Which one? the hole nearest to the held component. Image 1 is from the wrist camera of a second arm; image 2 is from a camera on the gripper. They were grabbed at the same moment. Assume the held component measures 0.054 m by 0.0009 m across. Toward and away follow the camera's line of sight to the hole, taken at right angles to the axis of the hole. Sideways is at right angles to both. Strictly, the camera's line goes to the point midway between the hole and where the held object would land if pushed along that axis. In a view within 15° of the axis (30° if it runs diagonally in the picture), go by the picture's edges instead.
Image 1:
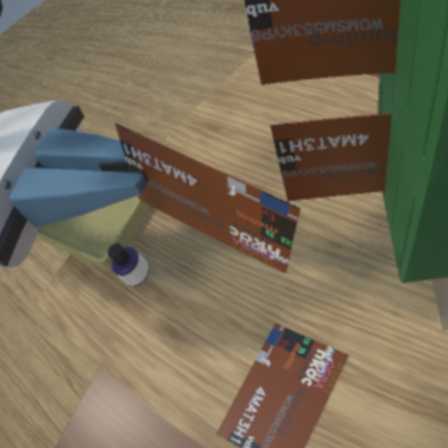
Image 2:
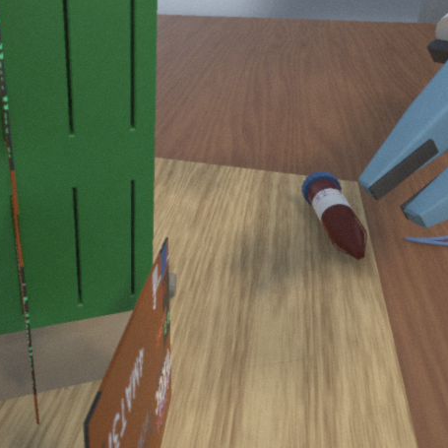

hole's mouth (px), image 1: (406, 237)
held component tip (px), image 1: (292, 245)
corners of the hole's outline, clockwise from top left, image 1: (413, 198), (414, 201), (400, 267), (399, 264)
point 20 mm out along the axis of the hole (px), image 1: (358, 242)
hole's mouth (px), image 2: (132, 241)
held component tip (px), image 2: (168, 318)
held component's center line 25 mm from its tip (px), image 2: (156, 362)
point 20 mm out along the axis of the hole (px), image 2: (147, 270)
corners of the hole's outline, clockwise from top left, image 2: (131, 183), (134, 183), (134, 293), (131, 294)
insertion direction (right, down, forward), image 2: [-0.24, -0.37, 0.90]
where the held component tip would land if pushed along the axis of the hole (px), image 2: (129, 239)
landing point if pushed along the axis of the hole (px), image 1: (406, 233)
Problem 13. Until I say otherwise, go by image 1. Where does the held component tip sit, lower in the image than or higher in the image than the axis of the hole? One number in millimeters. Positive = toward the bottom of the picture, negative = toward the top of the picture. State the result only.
-1.7
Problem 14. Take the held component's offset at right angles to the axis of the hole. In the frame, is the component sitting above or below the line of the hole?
Above
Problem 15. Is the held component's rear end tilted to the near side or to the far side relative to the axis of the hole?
far side
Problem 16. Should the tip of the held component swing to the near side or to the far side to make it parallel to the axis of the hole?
far side
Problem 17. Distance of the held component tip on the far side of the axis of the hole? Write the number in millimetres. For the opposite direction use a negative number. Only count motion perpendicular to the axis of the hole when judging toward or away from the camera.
-0.3
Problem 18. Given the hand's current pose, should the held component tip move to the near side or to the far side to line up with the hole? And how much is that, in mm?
0.3 mm to the far side
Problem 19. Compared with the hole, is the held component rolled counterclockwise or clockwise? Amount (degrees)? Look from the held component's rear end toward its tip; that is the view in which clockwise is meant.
1° counterclockwise
